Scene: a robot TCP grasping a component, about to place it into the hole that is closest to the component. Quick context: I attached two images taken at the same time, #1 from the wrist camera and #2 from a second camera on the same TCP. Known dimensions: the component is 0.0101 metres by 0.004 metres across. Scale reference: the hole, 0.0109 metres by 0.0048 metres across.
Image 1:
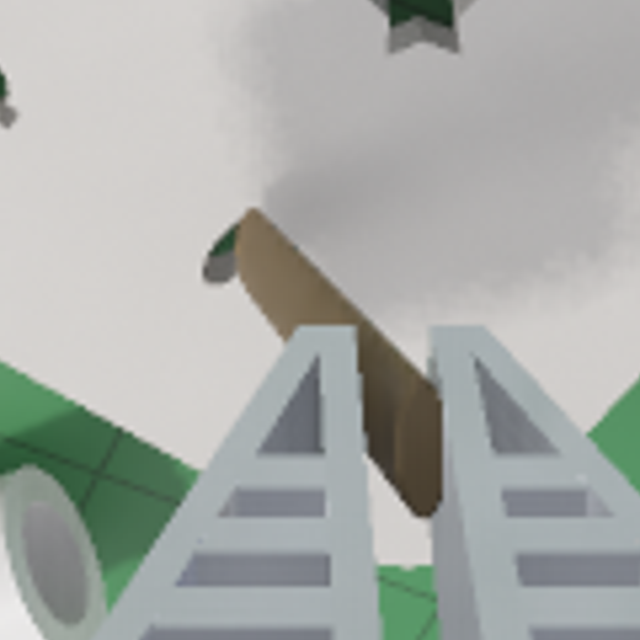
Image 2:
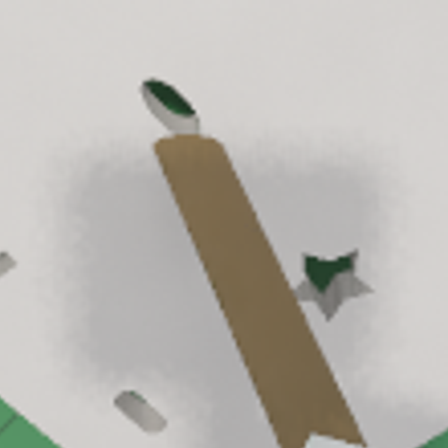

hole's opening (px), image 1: (234, 251)
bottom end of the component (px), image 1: (253, 251)
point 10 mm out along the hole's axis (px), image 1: (231, 299)
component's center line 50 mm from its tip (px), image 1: (366, 384)
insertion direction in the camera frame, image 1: [0.01, -0.38, 0.92]
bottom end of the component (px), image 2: (187, 144)
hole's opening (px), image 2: (171, 109)
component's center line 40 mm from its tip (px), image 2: (299, 392)
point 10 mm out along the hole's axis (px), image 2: (175, 144)
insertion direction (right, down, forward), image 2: [-0.11, -0.51, 0.85]
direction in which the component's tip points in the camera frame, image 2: [-0.34, -0.71, 0.62]
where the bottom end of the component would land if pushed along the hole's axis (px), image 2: (185, 129)
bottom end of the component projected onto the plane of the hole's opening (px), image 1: (253, 231)
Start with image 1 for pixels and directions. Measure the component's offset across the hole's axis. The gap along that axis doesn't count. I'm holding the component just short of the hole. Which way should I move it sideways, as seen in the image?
Left.
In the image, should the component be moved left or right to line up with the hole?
Left
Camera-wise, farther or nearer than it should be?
Nearer
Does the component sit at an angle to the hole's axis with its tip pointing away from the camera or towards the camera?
away
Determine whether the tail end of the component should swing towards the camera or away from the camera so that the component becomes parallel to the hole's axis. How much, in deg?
away, 19.1°
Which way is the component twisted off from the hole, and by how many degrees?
Counterclockwise, 34.4°
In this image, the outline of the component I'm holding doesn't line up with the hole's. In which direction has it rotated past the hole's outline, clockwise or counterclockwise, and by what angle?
Counterclockwise, 34.4°.
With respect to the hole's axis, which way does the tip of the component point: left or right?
left
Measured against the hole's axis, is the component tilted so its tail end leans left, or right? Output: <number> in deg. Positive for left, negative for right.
-10.5
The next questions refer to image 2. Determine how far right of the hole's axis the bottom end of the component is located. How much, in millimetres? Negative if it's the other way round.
1.4
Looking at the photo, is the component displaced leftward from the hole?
No
